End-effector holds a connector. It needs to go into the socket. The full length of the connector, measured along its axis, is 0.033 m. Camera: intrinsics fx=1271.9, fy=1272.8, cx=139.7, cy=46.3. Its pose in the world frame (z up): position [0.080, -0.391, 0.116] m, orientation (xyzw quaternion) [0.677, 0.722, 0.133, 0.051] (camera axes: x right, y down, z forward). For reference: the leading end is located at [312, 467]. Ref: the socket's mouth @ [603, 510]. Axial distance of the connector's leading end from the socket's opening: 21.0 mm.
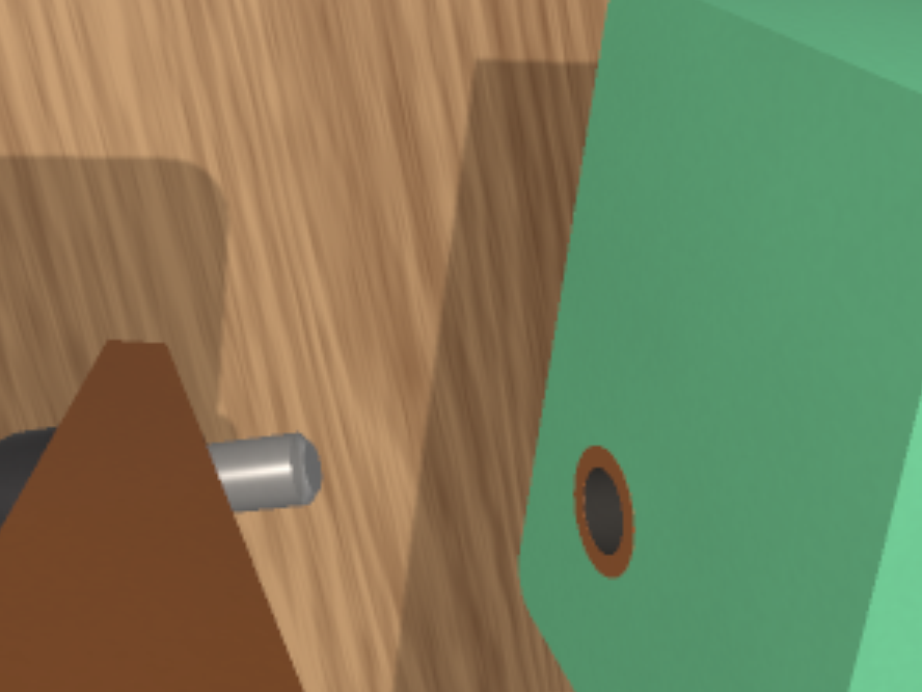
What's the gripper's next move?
Tilt the connector's back end 5° toward the top of the picture and 34° toward the viewer, pivoting on its leading end. Move the connector 3.4 mm toward the bottom of the picture and 5.3 mm toward the viewer. Then guide it straight in.

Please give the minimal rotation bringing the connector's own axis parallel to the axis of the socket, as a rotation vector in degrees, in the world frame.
[-25, 0, -24]

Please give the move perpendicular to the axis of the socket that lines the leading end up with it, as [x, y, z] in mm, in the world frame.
[-0.2, 0.0, 6.3]

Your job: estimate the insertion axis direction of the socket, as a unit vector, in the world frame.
[-0.02, 1.00, 0.00]

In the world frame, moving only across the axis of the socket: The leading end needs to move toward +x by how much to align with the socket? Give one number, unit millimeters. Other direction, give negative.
-0.2

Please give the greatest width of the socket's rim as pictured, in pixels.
89 px

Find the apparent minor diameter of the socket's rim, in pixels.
38 px

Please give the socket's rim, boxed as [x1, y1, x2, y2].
[583, 467, 623, 555]

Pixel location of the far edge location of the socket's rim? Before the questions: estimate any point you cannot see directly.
[584, 510]

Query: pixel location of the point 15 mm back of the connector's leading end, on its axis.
[143, 487]

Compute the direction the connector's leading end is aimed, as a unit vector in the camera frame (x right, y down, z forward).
[0.89, -0.24, -0.39]

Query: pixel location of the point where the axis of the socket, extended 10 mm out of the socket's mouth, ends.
[476, 512]

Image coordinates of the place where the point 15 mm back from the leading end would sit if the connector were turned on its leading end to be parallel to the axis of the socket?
[123, 468]

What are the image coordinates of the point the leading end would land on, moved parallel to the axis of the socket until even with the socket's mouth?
[567, 465]
